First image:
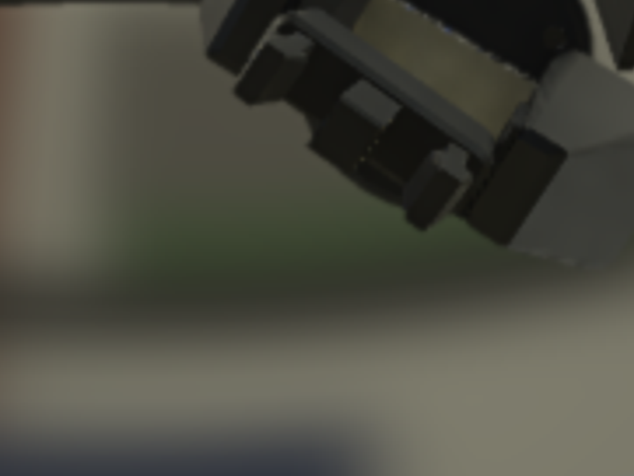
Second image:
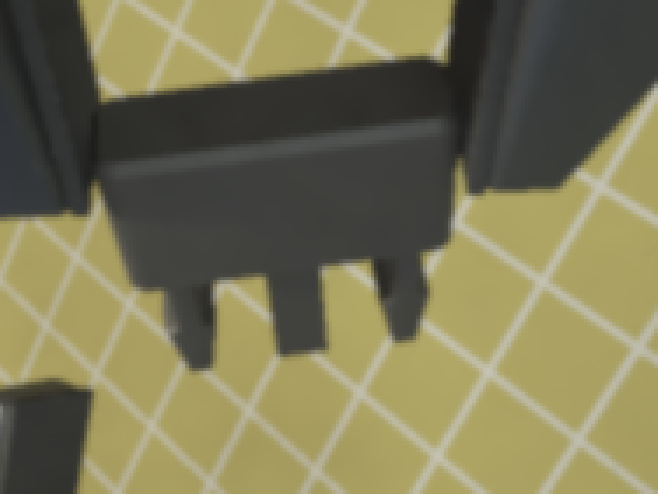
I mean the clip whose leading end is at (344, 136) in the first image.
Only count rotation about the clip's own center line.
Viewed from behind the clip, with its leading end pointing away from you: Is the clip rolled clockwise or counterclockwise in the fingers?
counterclockwise
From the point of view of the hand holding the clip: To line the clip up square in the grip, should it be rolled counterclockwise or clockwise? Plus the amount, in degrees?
clockwise, 4 degrees
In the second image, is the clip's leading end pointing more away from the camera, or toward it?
away
